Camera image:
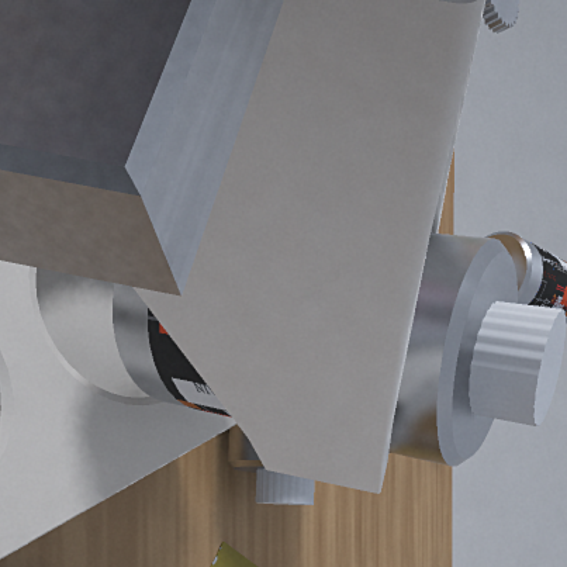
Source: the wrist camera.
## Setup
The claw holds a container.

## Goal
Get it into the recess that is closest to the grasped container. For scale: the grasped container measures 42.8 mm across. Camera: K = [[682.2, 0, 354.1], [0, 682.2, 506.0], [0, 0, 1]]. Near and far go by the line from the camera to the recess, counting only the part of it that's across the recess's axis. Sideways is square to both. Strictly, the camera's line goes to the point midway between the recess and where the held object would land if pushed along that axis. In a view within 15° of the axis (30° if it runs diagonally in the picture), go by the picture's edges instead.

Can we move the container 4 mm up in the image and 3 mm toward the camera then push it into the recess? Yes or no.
No. Tilt the container's rear end 19° up in the image and 9° toward the camera, pivoting on its leading end. Then make that move, and guide it straight in.
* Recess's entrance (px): [131, 303]
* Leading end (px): [173, 310]
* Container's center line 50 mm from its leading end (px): [366, 340]
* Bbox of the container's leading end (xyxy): [112, 220, 223, 392]
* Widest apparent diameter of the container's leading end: 172 px
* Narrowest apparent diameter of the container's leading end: 111 px
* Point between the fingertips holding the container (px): [354, 351]
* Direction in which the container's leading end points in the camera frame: [-0.89, -0.24, 0.39]
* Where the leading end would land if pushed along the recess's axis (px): [146, 317]
